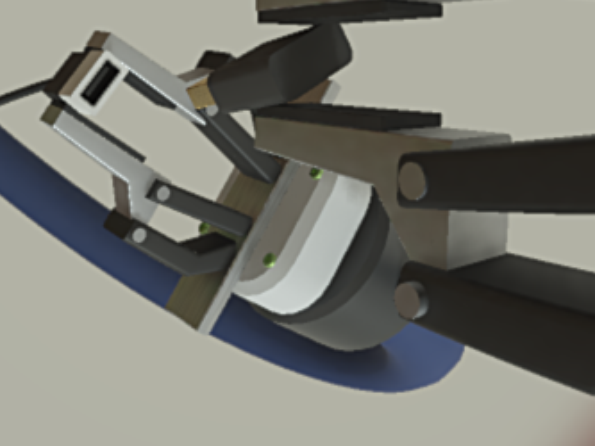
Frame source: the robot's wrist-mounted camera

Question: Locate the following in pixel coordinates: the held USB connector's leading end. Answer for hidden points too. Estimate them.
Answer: (212, 86)
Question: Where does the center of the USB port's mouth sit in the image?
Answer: (100, 83)
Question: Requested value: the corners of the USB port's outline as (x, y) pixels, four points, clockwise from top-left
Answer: (107, 58), (120, 70), (93, 107), (79, 95)
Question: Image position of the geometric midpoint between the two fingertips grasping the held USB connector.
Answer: (284, 63)
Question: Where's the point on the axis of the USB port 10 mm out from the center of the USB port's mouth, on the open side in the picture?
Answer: (112, 84)
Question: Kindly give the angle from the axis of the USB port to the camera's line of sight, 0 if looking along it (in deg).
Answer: 19°
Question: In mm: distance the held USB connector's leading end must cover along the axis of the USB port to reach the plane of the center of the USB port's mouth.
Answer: 59 mm
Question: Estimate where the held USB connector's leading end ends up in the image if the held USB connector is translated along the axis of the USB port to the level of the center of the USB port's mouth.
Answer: (112, 79)
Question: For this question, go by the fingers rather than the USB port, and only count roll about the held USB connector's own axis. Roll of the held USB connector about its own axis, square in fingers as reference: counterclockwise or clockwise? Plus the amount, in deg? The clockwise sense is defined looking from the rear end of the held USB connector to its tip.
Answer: counterclockwise, 25°
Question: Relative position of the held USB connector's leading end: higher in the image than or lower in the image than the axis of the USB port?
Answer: higher
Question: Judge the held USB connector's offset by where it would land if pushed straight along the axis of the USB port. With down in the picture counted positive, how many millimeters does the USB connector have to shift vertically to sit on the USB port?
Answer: 1 mm
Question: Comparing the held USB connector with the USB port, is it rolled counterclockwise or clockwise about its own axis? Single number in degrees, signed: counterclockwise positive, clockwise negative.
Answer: -26
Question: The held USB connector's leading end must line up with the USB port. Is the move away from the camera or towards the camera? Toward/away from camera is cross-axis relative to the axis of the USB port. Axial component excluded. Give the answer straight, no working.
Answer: towards
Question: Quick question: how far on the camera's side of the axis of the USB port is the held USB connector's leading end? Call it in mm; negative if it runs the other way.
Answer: -4
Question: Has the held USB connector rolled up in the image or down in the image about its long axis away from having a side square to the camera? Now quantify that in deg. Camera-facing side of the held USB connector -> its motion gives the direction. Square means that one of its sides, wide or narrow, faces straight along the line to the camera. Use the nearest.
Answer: down, 13°
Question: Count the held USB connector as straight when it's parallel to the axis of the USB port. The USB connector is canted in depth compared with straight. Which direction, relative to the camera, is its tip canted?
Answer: Toward the camera
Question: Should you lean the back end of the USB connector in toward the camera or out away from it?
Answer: toward
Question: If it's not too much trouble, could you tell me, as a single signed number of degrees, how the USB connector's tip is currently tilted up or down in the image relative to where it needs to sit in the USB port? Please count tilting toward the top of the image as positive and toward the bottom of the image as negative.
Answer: -10°
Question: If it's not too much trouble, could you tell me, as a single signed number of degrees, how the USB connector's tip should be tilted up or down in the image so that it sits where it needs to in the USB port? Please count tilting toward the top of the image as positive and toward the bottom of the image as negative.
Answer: +10°
